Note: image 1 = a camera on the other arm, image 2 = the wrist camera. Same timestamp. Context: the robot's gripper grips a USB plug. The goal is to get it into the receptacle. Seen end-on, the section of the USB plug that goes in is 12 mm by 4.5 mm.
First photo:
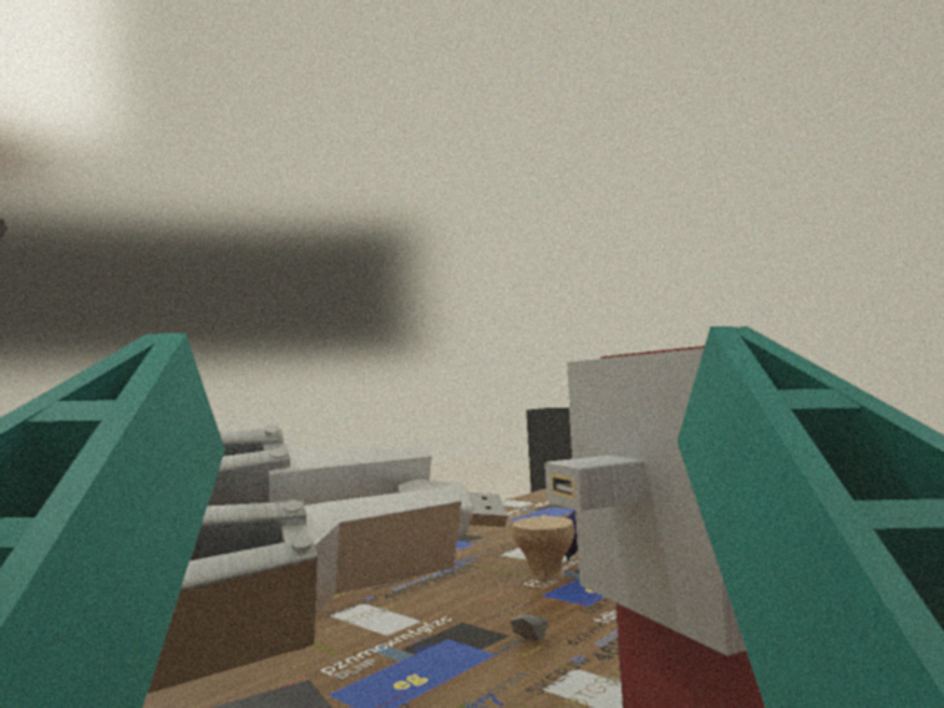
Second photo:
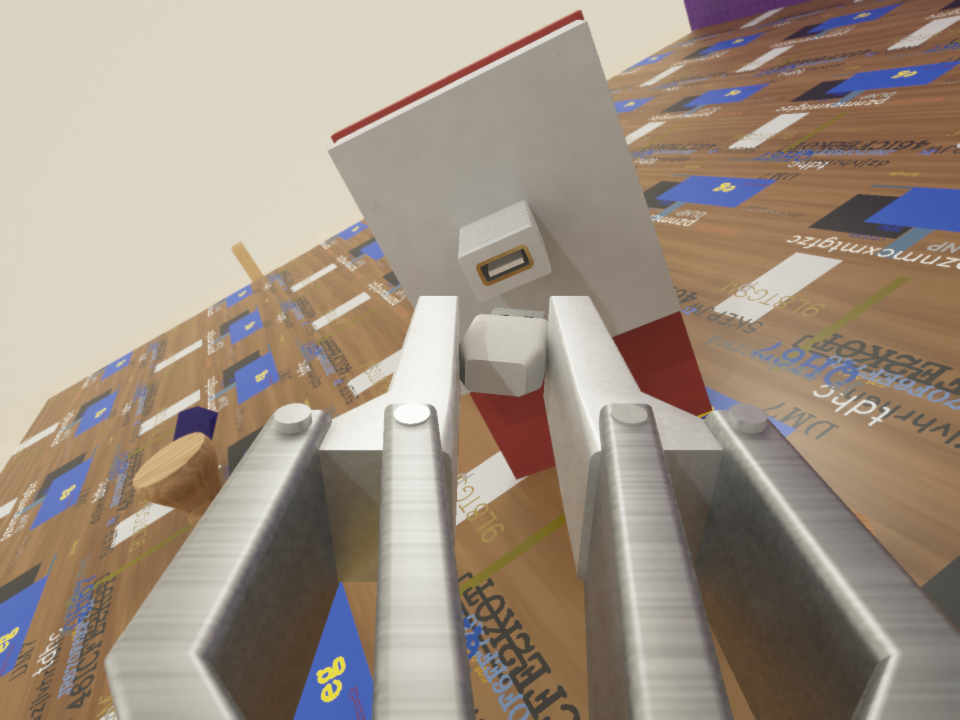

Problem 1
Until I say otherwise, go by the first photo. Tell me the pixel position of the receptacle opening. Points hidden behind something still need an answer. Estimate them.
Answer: (562, 485)

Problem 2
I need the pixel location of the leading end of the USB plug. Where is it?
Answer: (502, 510)

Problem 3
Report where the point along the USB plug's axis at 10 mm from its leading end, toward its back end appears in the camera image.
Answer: (471, 508)

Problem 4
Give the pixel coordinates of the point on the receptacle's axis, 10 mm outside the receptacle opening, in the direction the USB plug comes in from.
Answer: (535, 489)

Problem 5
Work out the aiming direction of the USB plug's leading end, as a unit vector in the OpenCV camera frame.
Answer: [0.96, 0.13, 0.25]

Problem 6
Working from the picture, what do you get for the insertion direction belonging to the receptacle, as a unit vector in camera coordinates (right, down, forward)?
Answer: [0.92, -0.03, 0.40]

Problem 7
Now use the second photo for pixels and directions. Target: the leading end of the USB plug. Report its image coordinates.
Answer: (519, 318)

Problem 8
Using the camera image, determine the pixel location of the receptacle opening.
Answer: (504, 265)

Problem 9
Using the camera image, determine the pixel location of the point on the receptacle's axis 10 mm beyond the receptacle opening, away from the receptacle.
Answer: (506, 279)

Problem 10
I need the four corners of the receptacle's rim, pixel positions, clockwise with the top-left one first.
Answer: (479, 267), (523, 248), (530, 264), (487, 282)

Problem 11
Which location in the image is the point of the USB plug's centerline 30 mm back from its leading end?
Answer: (497, 371)

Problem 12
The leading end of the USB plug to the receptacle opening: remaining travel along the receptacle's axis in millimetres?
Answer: 22.4 mm

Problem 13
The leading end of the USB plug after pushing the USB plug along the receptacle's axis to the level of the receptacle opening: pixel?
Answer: (514, 282)

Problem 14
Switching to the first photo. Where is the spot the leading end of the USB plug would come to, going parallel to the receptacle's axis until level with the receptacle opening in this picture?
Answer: (563, 501)

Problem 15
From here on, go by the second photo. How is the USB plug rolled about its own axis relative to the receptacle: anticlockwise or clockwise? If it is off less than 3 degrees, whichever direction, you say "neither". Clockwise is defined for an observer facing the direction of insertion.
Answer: Clockwise

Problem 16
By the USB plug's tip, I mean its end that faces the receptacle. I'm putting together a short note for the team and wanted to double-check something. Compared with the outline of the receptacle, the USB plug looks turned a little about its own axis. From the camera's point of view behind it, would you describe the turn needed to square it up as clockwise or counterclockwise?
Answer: Counterclockwise

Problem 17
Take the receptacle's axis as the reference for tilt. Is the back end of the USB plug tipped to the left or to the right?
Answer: left

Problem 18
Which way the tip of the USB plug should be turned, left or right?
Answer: It should be turned to the left.

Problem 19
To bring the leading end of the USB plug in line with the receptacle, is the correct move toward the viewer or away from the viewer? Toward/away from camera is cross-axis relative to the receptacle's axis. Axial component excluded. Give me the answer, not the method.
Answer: Toward

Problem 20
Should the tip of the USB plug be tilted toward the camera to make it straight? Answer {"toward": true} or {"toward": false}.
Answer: {"toward": true}
